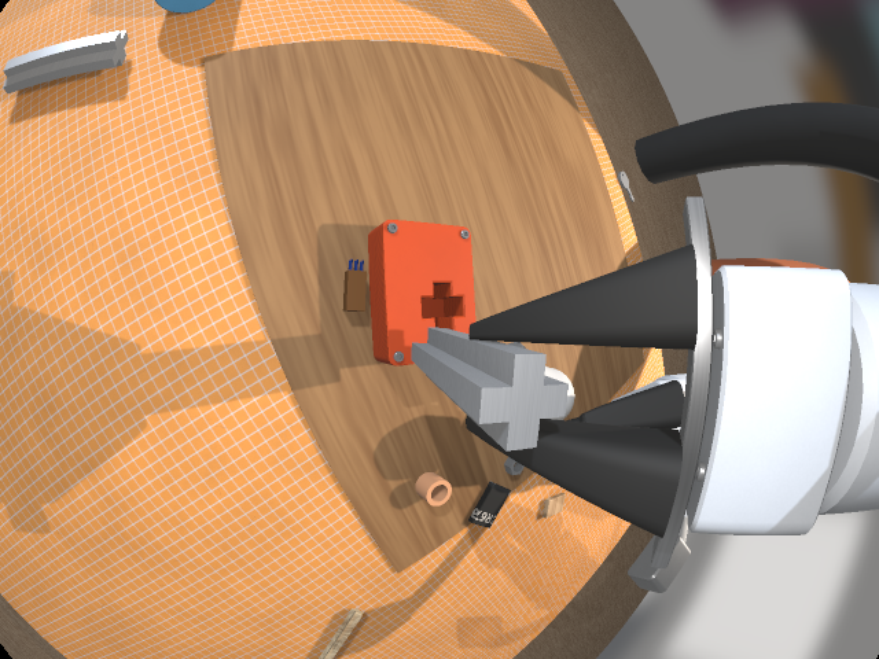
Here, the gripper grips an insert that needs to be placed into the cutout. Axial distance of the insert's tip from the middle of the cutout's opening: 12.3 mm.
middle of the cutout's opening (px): [443, 307]
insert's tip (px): [435, 351]
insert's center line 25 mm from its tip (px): [447, 358]
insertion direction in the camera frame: [-0.53, -0.01, 0.85]
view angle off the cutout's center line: 32 deg
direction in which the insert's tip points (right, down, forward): [-0.26, -0.07, 0.96]
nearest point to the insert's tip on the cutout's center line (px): [455, 306]
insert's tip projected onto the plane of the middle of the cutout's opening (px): [424, 350]
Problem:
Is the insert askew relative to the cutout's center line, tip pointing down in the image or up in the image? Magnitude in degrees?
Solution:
4 deg up
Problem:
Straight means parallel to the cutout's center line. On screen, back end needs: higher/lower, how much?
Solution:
Higher, 4°
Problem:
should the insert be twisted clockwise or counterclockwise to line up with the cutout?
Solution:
counterclockwise
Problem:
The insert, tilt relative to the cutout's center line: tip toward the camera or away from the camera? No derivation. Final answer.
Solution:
away
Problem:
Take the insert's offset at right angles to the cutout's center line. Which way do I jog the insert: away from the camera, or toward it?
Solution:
away
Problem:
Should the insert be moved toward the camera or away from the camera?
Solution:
away from the camera
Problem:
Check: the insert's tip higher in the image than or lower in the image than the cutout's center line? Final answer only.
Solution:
lower
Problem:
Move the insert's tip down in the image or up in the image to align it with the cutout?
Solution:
up
